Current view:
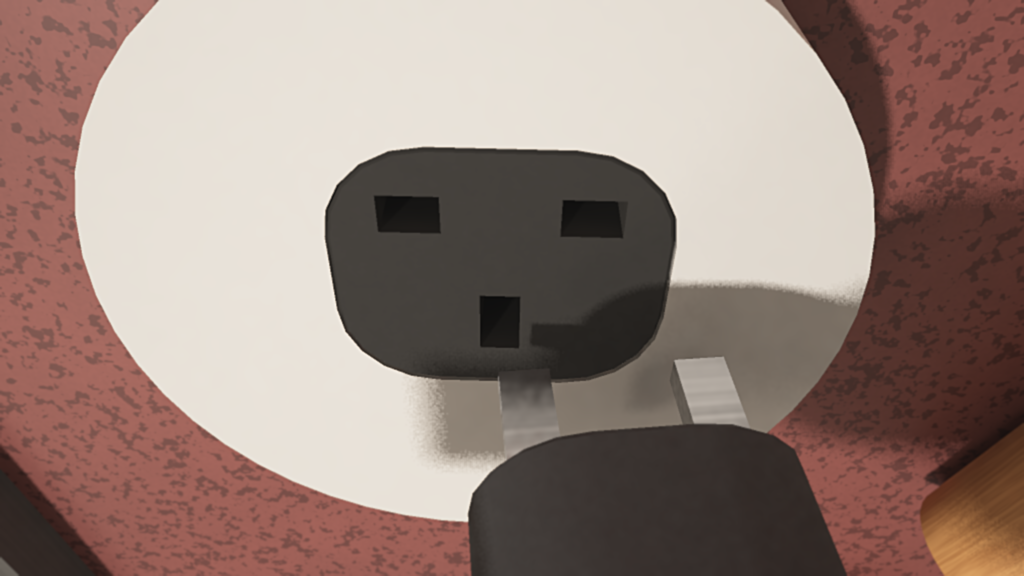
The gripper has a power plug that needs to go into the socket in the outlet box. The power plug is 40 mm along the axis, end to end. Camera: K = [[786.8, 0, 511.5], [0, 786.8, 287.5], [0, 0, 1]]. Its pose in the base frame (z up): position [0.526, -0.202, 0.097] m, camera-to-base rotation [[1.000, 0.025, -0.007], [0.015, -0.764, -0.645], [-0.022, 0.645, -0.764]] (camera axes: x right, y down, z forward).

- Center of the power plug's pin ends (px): [603, 416]
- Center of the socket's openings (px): [500, 279]
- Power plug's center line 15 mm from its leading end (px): [624, 517]
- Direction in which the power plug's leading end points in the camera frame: [-0.09, -0.69, 0.71]
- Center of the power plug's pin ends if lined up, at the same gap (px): [498, 313]
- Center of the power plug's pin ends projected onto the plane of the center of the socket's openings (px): [600, 381]
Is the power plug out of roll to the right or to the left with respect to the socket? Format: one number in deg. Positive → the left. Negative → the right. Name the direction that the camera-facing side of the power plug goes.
1
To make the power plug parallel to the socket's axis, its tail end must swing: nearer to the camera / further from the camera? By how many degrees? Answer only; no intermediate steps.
4° nearer
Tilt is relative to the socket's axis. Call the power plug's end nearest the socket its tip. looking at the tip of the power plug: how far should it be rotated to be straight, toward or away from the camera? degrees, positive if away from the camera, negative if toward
+4°
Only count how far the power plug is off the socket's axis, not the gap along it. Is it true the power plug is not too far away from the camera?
No
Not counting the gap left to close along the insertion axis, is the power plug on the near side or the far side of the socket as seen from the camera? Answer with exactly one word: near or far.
far
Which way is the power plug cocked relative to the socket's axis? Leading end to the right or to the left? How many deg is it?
6° left
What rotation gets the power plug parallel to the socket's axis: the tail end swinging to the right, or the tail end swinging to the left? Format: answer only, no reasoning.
Left
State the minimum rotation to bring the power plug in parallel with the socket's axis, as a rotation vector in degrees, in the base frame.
[-4, -6, 0]
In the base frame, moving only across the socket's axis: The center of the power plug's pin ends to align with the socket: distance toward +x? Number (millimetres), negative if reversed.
-14.2
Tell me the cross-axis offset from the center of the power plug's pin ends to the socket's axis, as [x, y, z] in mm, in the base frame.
[-14.2, 18.2, 0.0]
